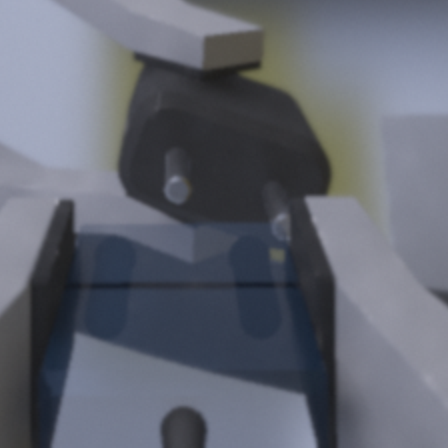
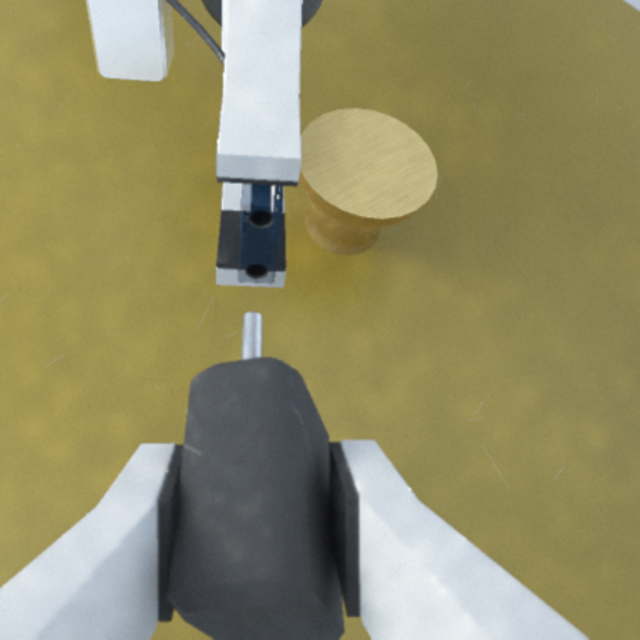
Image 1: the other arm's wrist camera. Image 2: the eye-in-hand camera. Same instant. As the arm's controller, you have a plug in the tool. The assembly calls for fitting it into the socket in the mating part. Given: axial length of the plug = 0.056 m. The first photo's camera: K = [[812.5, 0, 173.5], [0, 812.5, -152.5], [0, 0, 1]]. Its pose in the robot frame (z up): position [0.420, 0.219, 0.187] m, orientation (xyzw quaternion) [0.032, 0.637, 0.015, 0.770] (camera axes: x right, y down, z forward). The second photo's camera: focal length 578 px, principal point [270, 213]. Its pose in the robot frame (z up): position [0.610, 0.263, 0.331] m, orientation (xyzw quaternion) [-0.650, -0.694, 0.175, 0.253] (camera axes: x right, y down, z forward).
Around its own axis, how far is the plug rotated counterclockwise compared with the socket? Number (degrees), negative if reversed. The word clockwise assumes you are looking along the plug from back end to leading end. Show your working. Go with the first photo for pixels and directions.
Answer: Across its leading end, its midline runs from [166, 186] to [297, 232]
Matched to the socket, that would run from [162, 210] to [300, 209]
So it's rolled about 20° counterclockwise
=> +20

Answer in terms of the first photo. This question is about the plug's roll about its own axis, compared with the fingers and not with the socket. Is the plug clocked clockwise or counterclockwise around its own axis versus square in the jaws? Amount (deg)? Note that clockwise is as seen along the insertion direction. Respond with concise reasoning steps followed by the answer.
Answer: Across its leading end, its midline runs from [166, 186] to [297, 232]
Square in the fingers, that would run from [162, 206] to [300, 213]
So it's rolled about 16° counterclockwise
=> 16 deg counterclockwise

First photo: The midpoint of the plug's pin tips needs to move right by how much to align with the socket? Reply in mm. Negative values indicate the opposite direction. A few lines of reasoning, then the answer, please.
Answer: Leading end at [231, 209], socket at [182, 257]
Gap along the axis ≈ 21.3 mm
Pushed straight in, it lands at [241, 272]
Its miss has a component of 57.6 px right
Scale that way ≈ 7.07 px/mm
Offset = 57.6 / 7.07 = 8.1 mm
=> -8.1

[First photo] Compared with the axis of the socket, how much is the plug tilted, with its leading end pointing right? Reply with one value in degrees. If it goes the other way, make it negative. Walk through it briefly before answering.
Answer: Leading end at [231, 209]
50 mm back along its center line: [215, 120]
If it were straight, that would be at [217, 118]
The difference has a component of 2.0 px left
At about 4.37 px/mm, that's 2.0 / 4.37 = 0.5 mm
Its back end leans asin(0.5 / 50) = 1° that way, so its leading end points right
=> +1

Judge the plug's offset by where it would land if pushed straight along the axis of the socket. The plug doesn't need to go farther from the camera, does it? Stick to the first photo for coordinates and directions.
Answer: No, it doesn't.

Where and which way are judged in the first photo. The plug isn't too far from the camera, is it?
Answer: Yes, it is.

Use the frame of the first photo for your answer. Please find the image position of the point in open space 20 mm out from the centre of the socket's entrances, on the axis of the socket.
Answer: [181, 200]

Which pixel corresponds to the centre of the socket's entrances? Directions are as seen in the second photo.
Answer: [258, 246]

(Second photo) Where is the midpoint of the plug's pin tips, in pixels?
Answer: [264, 340]

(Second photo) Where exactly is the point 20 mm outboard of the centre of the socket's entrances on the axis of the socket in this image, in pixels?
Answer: [257, 313]

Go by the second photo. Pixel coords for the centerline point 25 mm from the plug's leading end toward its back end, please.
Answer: [264, 447]

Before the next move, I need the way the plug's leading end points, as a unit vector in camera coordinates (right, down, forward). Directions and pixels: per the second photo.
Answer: [0.00, -0.69, 0.72]

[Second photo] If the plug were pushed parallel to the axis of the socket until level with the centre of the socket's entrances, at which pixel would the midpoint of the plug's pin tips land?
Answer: [265, 269]
